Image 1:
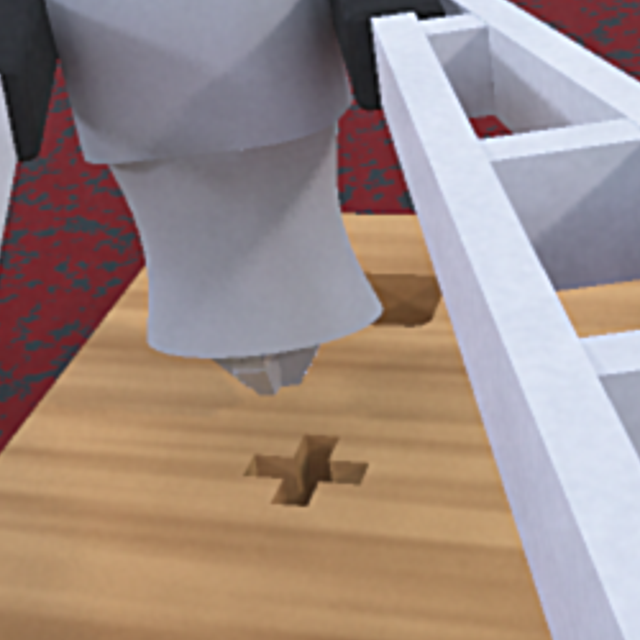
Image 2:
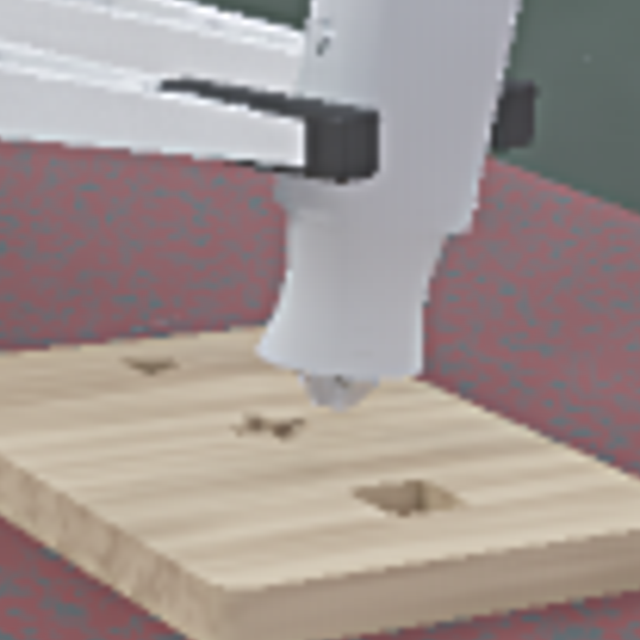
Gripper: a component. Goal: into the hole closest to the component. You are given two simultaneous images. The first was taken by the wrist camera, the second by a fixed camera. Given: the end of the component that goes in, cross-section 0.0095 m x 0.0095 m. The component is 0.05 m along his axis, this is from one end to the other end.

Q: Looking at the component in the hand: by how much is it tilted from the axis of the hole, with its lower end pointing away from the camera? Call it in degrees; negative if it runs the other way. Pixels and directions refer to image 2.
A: 1
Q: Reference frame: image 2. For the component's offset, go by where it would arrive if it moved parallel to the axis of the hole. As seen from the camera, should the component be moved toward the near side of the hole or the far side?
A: far
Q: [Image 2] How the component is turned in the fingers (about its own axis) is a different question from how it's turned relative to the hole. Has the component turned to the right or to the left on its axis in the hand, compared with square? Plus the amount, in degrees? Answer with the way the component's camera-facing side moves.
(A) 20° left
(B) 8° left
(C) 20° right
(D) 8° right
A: A
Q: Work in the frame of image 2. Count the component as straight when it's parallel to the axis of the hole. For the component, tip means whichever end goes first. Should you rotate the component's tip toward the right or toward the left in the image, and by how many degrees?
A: Toward the right, 8°
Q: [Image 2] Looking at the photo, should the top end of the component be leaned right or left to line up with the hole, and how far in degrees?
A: Left, 8°
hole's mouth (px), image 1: [306, 469]
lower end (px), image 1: [276, 383]
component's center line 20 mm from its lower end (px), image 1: [223, 157]
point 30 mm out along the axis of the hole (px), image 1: [255, 123]
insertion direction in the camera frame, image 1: [0.15, 0.94, 0.32]
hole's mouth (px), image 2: [270, 427]
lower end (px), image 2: [331, 405]
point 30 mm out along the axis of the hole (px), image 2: [284, 167]
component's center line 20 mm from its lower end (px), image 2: [367, 234]
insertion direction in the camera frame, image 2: [-0.04, 0.95, 0.30]
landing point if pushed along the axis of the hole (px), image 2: [329, 438]
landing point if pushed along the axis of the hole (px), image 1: [282, 423]
